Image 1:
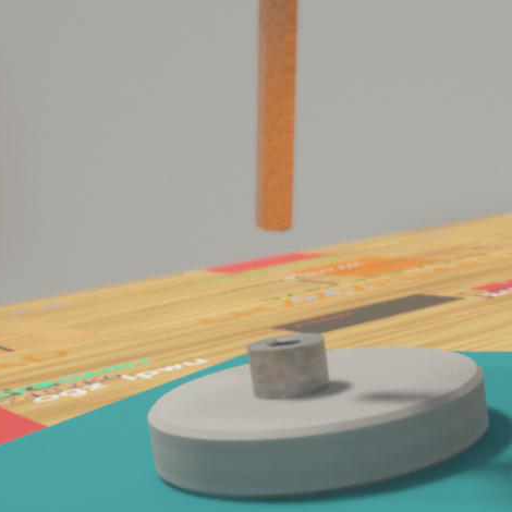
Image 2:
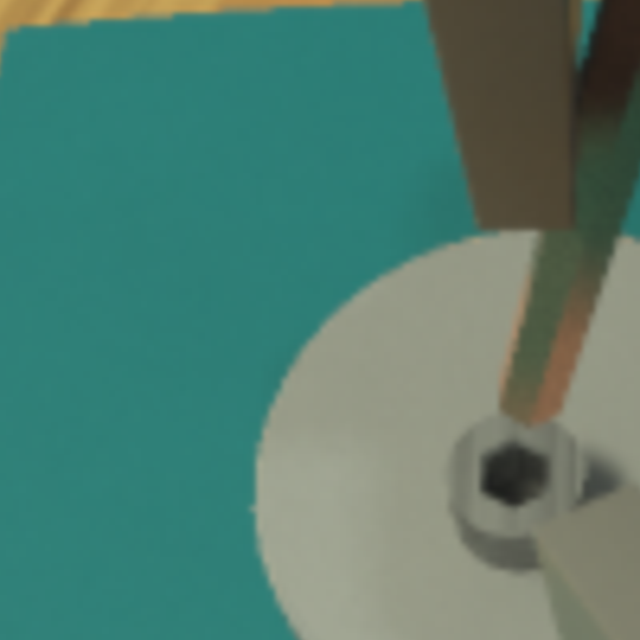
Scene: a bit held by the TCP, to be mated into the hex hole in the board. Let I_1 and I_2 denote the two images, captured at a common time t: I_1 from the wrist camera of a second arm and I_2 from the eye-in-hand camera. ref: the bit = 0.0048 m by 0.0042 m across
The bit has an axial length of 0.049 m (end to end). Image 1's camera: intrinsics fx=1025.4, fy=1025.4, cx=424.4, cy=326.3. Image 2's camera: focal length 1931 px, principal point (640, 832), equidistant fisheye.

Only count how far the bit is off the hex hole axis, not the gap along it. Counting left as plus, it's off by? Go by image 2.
-1.7 mm

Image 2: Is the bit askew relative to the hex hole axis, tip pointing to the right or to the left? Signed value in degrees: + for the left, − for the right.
11

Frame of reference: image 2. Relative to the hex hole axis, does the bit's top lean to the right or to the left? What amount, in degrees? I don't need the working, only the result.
11° right

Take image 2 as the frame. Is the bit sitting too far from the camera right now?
No

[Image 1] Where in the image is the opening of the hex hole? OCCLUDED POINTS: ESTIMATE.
(285, 341)

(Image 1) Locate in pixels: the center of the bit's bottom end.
(273, 228)

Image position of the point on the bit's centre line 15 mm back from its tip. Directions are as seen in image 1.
(276, 112)

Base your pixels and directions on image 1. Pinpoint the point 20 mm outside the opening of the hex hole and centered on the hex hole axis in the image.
(266, 195)

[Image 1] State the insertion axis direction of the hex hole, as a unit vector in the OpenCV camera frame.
[0.11, 0.98, 0.18]

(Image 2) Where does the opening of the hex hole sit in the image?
(514, 472)

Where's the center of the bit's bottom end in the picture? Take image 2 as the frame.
(529, 398)

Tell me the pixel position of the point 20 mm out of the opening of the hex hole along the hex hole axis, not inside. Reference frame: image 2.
(494, 342)

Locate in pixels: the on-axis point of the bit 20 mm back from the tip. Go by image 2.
(574, 243)

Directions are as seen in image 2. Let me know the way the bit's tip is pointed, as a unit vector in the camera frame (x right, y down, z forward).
[-0.18, 0.25, 0.95]

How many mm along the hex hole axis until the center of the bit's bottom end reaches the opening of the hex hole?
15.6 mm

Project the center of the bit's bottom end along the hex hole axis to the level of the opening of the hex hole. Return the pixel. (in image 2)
(541, 496)

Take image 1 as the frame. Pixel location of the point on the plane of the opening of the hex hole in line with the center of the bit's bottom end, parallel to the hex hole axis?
(289, 344)

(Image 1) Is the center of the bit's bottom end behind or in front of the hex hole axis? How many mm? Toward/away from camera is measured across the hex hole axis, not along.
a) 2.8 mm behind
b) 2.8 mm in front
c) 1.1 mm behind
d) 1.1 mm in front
b

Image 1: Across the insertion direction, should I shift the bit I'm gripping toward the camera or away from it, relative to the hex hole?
I should shift it away from the camera.

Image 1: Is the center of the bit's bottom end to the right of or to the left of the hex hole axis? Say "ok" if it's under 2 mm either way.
ok
